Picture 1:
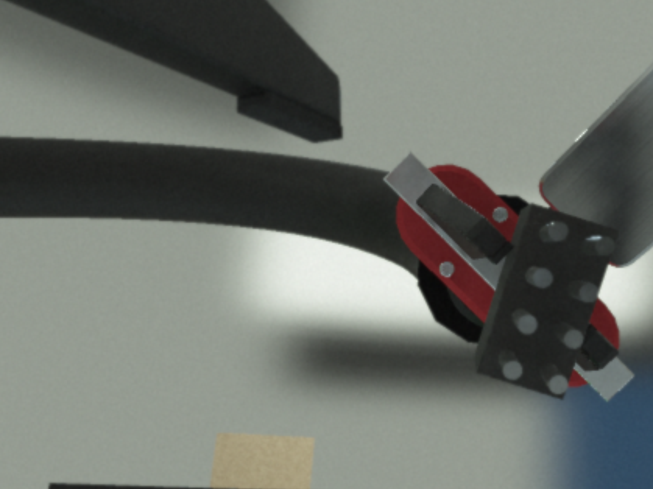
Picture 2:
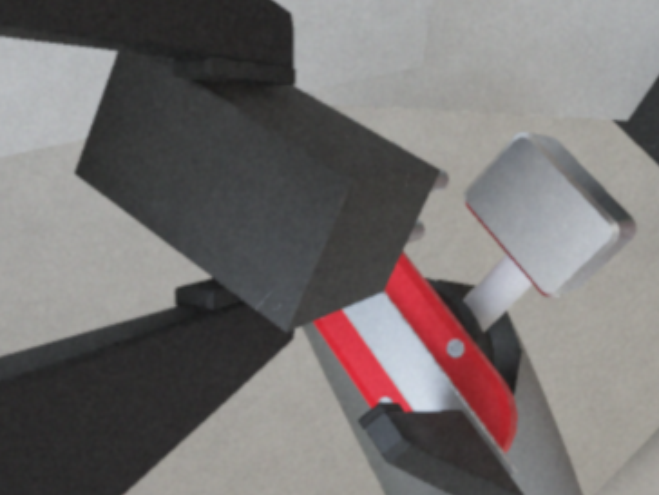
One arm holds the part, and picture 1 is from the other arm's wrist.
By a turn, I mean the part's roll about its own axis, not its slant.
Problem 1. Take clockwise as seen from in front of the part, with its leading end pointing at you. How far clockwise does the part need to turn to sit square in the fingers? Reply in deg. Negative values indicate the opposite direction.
+27
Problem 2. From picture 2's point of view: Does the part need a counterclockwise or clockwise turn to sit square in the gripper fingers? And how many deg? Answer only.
27 degrees counterclockwise
